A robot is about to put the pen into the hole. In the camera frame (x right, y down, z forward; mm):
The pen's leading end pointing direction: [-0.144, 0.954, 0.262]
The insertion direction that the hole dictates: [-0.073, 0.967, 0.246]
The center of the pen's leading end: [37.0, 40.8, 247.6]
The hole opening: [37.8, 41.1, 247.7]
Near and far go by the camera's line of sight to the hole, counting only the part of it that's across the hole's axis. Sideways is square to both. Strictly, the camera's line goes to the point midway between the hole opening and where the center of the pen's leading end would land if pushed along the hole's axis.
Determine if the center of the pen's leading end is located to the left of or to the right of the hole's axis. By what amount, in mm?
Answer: Left, 1 mm

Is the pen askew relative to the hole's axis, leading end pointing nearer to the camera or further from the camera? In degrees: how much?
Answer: 0 degrees

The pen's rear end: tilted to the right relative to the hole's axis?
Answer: Yes
